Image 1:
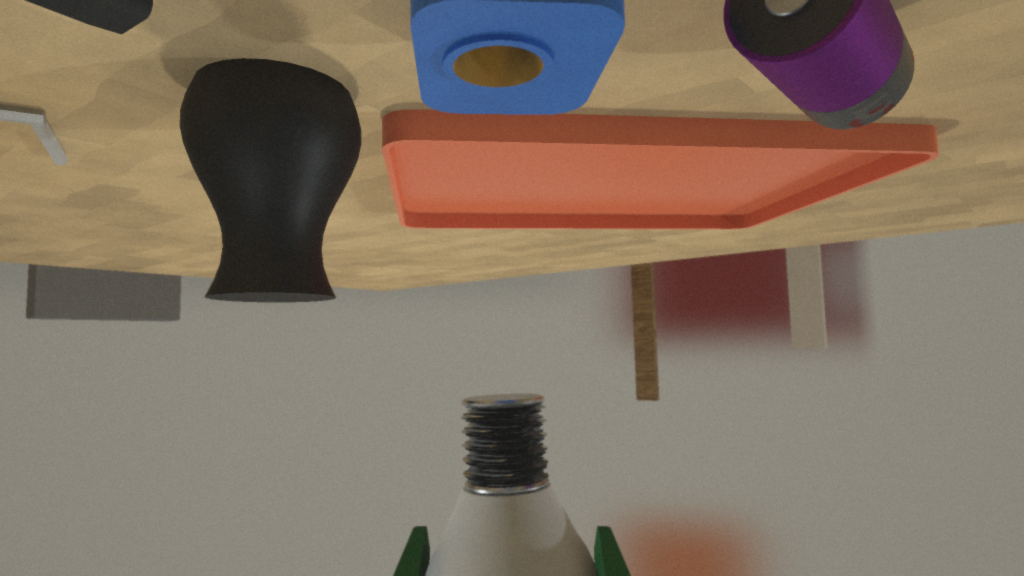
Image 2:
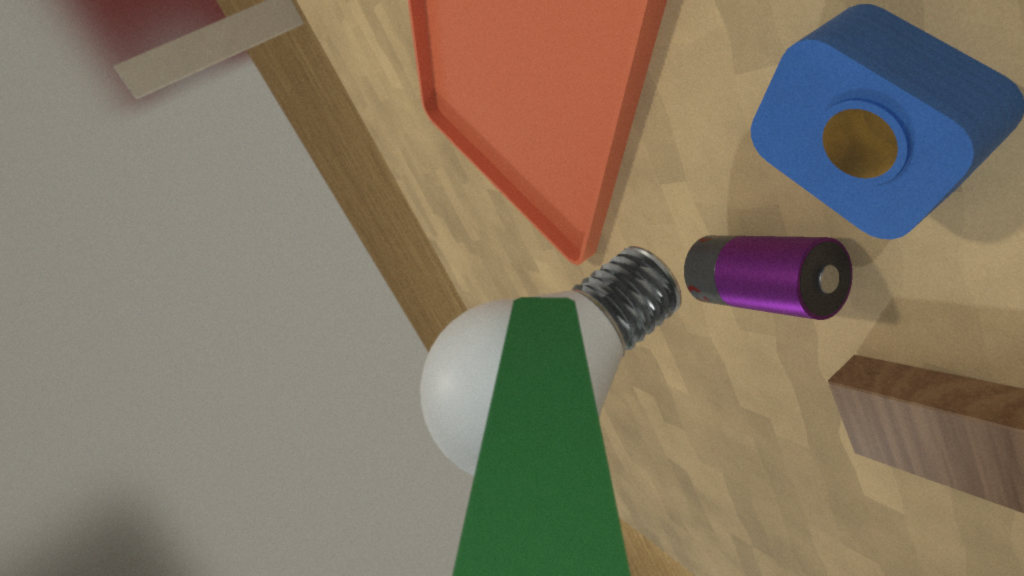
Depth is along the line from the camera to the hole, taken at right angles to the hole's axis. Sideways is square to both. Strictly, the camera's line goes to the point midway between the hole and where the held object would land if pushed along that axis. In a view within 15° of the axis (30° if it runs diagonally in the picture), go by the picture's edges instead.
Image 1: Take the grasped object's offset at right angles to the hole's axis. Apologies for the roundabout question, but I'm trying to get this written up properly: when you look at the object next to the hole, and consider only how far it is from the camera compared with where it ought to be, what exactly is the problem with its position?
It's too far from the camera
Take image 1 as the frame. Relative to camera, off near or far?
Far
